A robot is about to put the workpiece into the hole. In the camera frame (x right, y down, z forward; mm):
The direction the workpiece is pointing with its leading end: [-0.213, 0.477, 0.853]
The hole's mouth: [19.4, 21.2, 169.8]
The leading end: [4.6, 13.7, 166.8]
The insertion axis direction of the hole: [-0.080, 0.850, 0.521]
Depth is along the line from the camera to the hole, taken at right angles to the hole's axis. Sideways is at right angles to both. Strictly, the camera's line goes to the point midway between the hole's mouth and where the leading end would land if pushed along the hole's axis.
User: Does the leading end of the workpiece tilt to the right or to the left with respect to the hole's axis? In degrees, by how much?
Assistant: Left, 12°
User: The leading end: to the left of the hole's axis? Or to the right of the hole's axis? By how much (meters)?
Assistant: Left, 0.0154 m
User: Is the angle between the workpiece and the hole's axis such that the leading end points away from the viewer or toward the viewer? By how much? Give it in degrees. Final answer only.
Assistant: Away, 27°
